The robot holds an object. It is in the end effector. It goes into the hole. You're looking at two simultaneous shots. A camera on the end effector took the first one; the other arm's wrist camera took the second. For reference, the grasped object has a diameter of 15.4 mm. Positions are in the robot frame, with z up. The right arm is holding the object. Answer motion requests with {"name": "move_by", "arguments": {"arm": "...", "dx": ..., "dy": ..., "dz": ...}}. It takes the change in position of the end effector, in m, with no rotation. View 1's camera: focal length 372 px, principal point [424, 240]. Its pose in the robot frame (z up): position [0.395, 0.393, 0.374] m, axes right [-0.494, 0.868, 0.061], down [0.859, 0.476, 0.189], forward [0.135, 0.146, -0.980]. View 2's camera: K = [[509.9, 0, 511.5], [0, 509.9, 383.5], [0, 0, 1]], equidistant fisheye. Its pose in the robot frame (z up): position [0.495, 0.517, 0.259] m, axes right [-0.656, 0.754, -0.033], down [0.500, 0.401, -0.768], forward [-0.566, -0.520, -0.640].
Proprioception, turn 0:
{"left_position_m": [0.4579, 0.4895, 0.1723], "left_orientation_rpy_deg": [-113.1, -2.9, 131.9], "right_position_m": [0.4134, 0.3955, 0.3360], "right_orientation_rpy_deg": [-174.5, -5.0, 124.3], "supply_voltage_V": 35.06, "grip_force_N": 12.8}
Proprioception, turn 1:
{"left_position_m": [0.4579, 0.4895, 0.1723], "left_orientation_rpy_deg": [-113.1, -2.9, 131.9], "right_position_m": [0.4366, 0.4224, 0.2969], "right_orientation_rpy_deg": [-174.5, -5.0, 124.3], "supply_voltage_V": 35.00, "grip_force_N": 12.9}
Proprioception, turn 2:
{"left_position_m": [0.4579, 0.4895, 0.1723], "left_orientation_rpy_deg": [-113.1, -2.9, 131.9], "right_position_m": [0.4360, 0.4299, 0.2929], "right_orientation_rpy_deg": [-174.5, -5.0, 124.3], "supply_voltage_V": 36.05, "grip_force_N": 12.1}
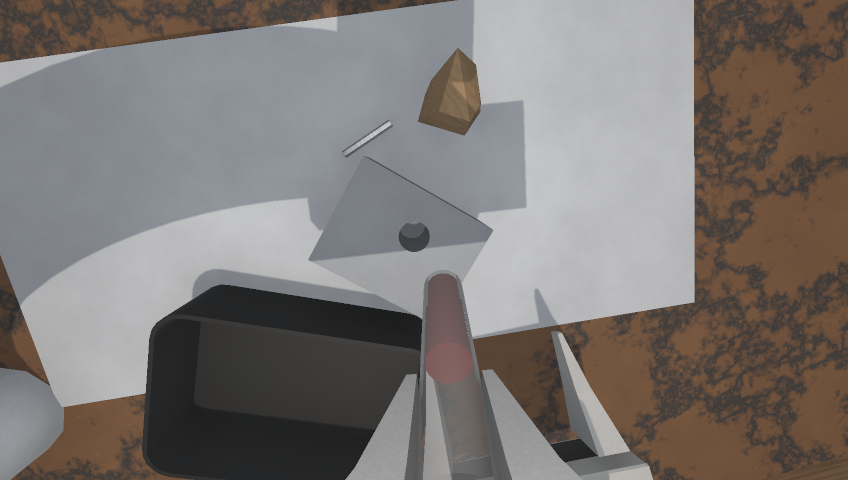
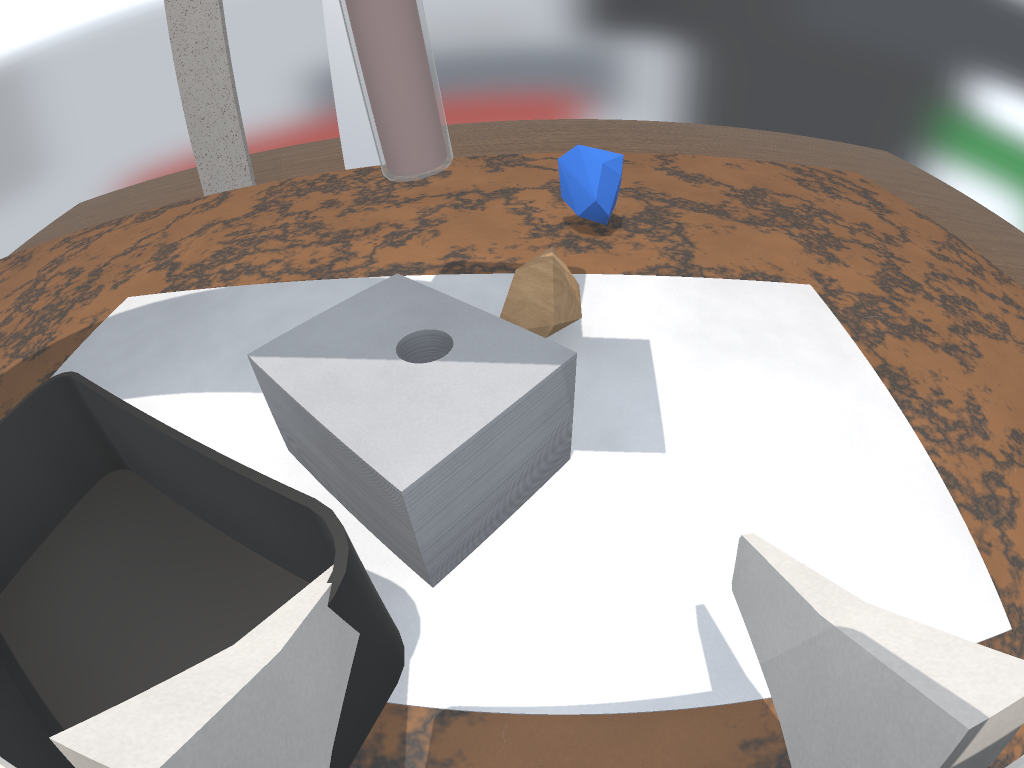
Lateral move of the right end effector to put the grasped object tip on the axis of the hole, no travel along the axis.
{"name": "move_by", "arguments": {"arm": "right", "dx": -0.0044, "dy": -0.0135, "dz": 0.0000}}

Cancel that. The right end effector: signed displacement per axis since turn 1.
[-0.0006, 0.0075, -0.0040]

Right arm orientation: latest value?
[-174.5, -5.0, 124.3]
